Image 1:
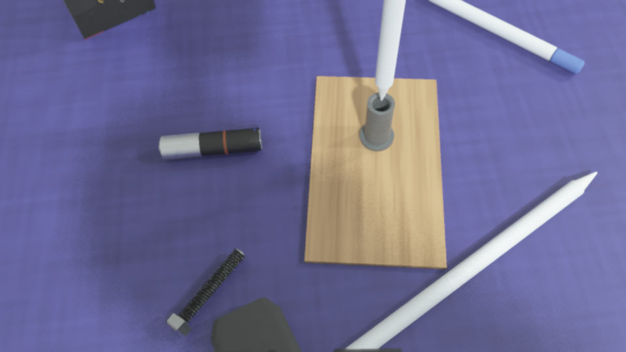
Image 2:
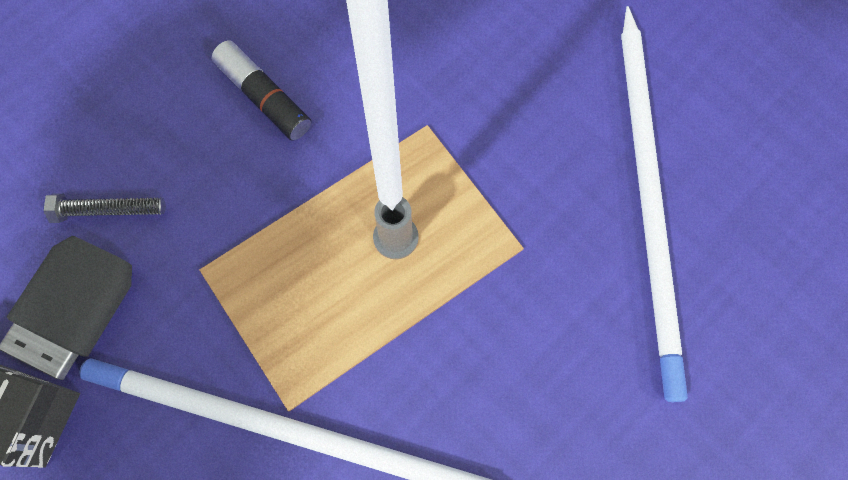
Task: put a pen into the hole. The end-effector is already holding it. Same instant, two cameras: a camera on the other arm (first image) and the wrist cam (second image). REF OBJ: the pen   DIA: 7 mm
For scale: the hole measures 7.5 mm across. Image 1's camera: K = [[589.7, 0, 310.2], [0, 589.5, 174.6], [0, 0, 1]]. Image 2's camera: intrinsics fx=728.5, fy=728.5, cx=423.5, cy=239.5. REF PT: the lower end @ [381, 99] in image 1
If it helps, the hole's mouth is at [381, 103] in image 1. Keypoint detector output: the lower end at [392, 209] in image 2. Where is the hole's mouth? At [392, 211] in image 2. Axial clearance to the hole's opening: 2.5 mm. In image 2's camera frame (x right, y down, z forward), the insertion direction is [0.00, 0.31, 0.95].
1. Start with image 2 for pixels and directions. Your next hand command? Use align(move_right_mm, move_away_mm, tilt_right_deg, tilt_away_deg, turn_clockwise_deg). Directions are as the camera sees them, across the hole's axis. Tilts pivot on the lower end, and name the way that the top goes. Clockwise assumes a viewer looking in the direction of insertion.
align(0.1, 0.1, 0, 0, 0)
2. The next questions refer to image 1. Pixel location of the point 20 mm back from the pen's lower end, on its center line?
[385, 68]
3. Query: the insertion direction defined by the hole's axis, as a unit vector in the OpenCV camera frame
[0.03, 0.48, 0.87]
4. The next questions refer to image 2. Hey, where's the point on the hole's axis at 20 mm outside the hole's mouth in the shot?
[390, 187]
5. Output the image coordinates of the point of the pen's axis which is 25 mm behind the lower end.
[388, 177]
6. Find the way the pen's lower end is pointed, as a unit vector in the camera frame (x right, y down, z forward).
[0.00, 0.31, 0.95]
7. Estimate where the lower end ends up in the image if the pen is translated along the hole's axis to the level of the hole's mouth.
[392, 212]
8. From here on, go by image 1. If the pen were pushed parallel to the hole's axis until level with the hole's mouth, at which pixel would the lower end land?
[381, 103]
